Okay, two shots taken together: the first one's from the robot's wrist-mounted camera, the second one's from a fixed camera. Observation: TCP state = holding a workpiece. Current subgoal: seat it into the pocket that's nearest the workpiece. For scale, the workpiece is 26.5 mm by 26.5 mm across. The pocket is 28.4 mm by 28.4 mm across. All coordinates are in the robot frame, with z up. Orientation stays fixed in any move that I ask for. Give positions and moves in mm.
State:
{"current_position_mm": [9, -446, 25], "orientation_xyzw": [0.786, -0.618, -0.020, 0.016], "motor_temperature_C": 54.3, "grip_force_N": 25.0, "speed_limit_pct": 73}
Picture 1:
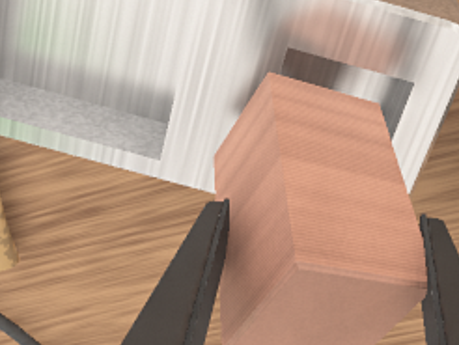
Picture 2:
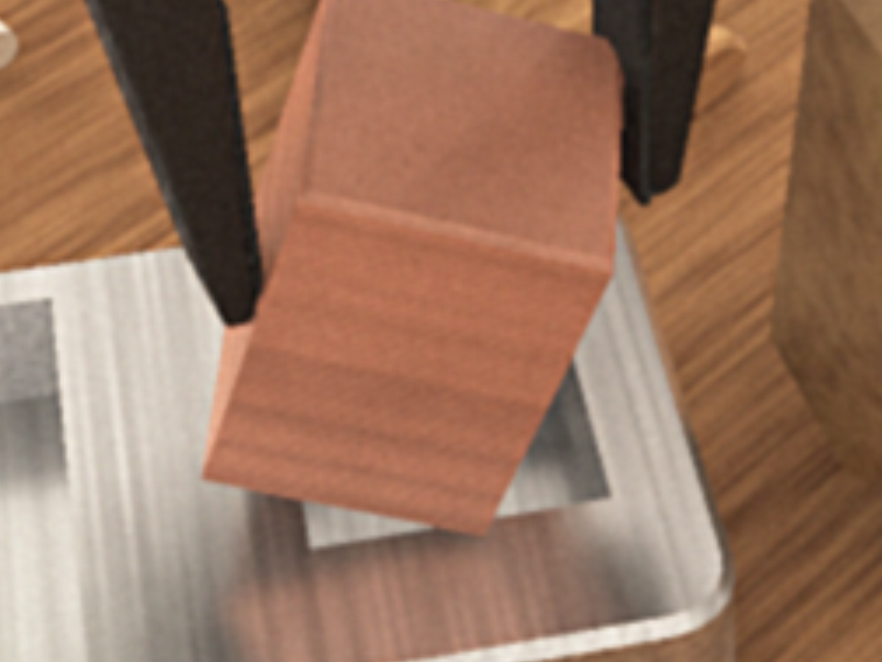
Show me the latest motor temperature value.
54.3 C
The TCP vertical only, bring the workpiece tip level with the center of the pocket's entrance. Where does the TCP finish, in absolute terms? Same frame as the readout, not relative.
[9, -446, 20]
